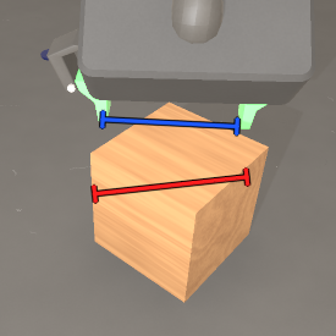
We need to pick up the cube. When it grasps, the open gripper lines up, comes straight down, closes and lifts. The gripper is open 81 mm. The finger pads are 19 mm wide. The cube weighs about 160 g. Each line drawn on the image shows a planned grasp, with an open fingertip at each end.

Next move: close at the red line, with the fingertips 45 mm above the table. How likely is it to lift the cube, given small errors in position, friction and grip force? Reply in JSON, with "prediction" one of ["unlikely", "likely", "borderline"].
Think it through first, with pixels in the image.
Open fingertips: (94, 193) and (246, 176)
Way in: a finger hits the cube at (259, 143).
Answer: {"prediction": "unlikely"}
